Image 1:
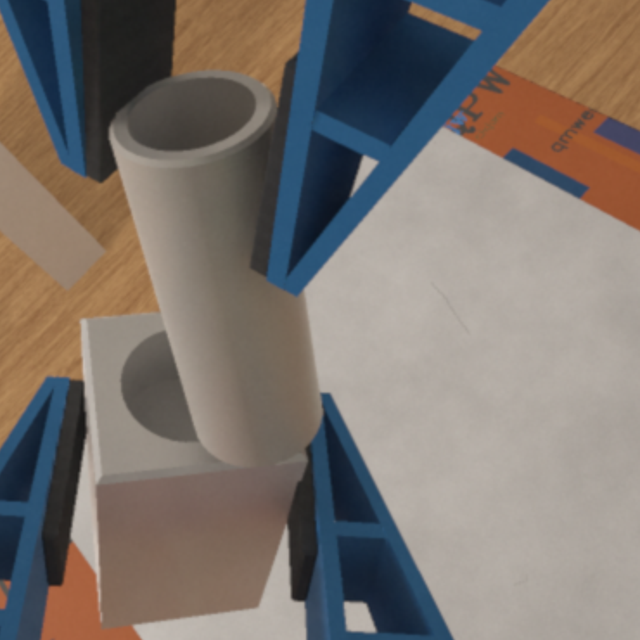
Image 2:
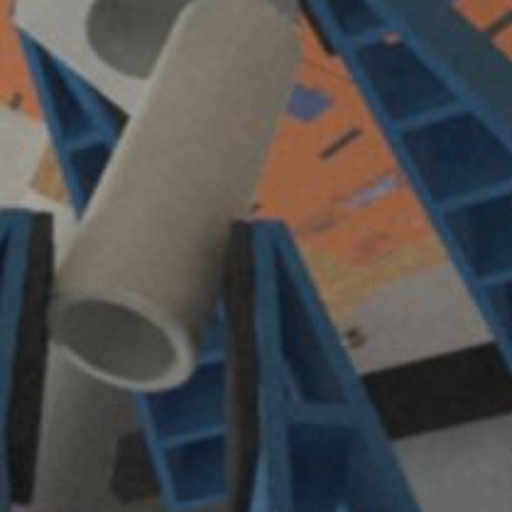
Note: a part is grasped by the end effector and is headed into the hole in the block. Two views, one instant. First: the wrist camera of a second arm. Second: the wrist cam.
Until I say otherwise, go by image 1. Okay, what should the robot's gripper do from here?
Tilt the part's rear end 15° right and 7° toward the camera, pivoting on its tip. Move the part 10.3 mm left and 4.4 mm away from the camera. Then guide it straight in.
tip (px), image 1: (257, 412)
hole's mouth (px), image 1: (186, 382)
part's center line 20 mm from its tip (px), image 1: (234, 309)
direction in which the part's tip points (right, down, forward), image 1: [0.19, 0.76, 0.62]
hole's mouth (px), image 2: (154, 29)
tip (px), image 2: (238, 44)
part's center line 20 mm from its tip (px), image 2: (194, 150)
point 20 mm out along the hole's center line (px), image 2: (150, 138)
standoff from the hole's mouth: 2.7 mm
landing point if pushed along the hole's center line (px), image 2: (237, 31)
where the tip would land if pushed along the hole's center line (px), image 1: (255, 422)
